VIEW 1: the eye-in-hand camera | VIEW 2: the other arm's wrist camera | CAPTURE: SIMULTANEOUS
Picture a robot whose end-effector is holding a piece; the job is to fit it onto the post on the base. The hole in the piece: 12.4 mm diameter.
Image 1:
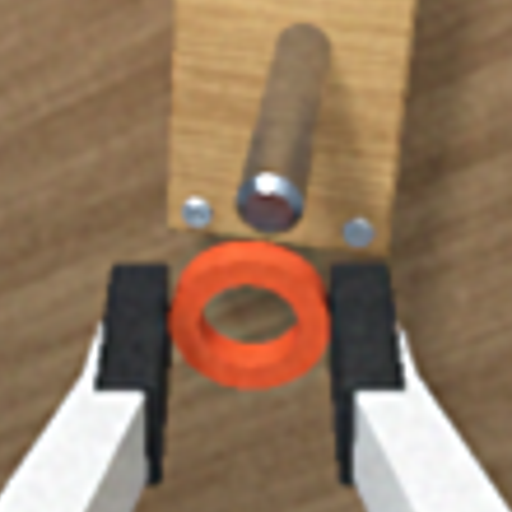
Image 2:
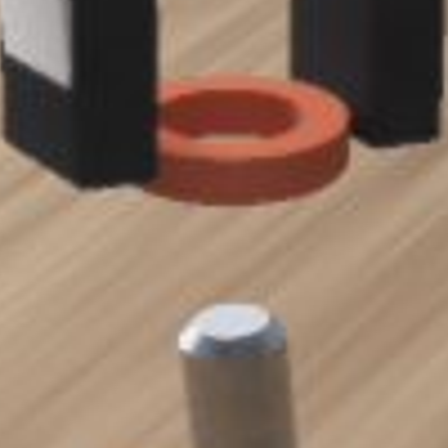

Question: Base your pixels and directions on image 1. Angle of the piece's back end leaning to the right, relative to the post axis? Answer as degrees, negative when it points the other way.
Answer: 4.2
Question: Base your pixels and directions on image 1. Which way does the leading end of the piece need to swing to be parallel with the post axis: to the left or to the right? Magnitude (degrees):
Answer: 4.2° right
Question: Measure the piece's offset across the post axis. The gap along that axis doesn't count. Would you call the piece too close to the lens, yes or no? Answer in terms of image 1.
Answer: No
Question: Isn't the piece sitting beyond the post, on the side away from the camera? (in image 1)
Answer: Yes
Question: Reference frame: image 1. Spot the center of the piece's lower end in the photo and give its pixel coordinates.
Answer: [251, 304]
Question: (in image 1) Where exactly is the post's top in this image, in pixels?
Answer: [268, 211]
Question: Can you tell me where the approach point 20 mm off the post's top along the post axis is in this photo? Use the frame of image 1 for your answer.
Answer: [247, 304]
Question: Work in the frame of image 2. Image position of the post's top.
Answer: [231, 320]
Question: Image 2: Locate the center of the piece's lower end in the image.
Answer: [230, 162]
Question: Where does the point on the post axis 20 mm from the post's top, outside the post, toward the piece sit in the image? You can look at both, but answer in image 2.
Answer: [208, 104]
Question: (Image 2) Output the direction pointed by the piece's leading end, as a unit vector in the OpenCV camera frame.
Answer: [-0.05, 0.86, 0.50]
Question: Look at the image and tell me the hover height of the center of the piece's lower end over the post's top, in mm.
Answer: 16
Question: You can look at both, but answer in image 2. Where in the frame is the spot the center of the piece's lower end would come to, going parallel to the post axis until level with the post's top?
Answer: [248, 334]
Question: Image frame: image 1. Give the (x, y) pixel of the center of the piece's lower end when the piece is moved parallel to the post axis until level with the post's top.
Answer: [267, 231]
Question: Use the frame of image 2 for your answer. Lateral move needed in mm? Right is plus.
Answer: -1 mm
